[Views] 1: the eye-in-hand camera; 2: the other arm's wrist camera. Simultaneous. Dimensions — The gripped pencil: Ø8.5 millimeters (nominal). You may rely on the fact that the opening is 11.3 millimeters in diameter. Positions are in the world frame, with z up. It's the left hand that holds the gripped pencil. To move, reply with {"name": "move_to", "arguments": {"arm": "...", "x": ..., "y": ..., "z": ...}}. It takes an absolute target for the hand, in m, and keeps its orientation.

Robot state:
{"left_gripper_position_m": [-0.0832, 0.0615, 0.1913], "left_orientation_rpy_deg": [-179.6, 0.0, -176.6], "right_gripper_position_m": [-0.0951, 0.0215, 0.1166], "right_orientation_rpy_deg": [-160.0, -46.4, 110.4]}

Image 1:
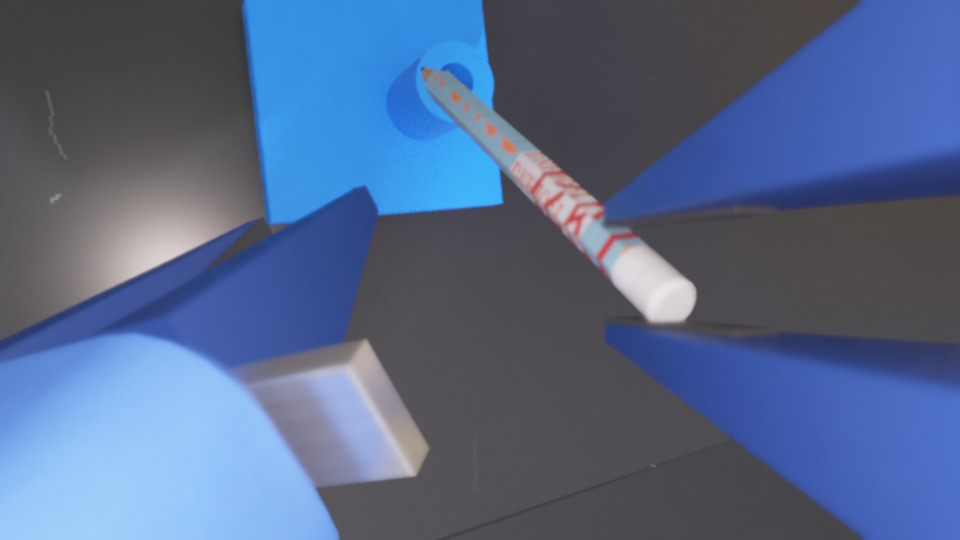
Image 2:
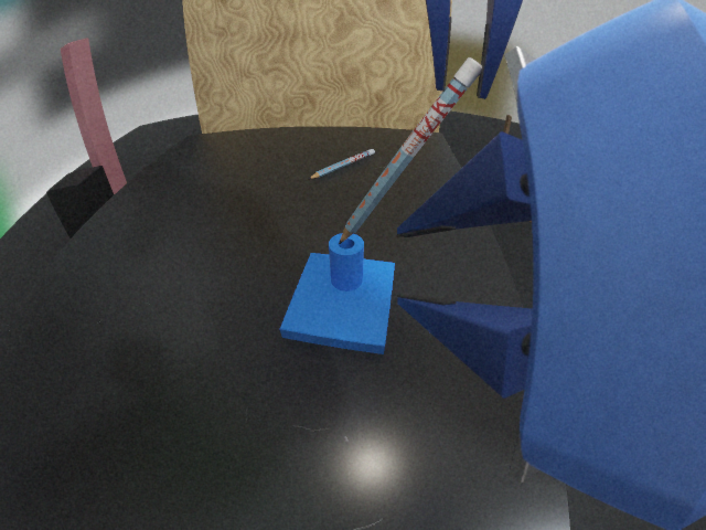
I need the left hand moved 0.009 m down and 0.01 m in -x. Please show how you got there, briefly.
Now at [-0.0832, 0.0615, 0.1913]
Move by [-0.0100, 0.0000, -0.0090]
x: -0.0832 - 0.0100 = -0.0932
y: 0.0615 + 0.0000 = 0.0615
z: 0.1913 - 0.0090 = 0.1823
So: {"name": "move_to", "arguments": {"arm": "left", "x": -0.0932, "y": 0.0615, "z": 0.1823}}
